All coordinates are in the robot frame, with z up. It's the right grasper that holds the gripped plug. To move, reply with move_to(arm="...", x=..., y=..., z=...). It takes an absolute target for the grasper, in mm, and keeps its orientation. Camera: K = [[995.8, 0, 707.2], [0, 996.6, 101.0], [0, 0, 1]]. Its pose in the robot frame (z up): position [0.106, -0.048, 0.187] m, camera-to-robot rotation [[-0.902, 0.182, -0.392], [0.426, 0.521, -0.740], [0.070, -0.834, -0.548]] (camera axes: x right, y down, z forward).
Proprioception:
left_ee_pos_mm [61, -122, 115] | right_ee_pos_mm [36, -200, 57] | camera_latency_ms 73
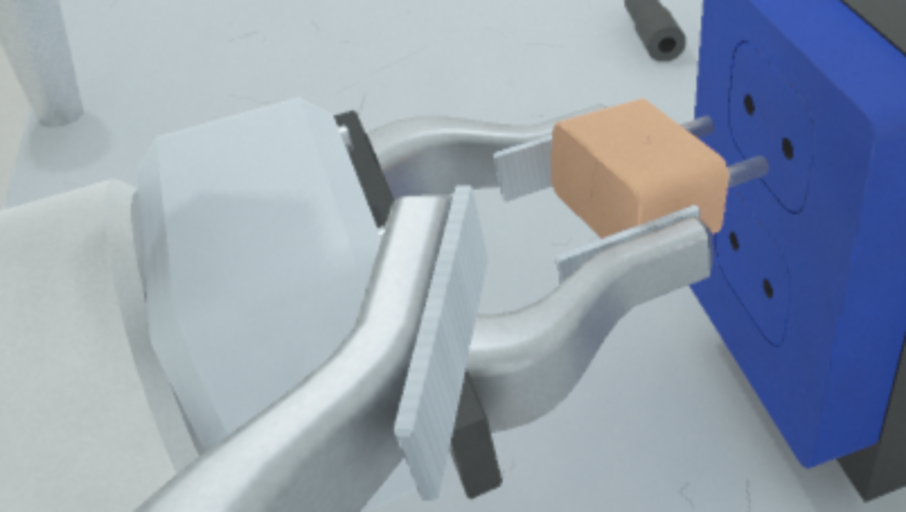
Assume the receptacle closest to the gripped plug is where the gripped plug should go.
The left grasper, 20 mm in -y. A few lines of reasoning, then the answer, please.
Now at [61, -122, 115]
Move by [0, -20, 0]
x: 61 + 0 = 61
y: -122 - 20 = -142
z: 115 + 0 = 115
Final answer: move_to(arm="left", x=61, y=-142, z=115)
